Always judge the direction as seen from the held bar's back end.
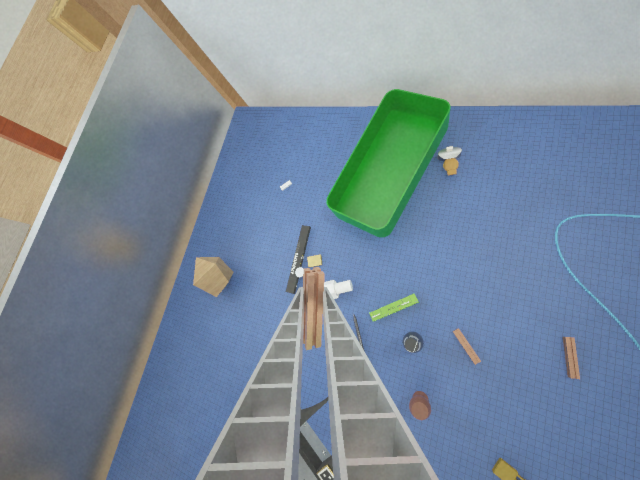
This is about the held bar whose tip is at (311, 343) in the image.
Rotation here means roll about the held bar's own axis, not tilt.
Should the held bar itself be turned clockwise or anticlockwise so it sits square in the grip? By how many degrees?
Clockwise, 18°
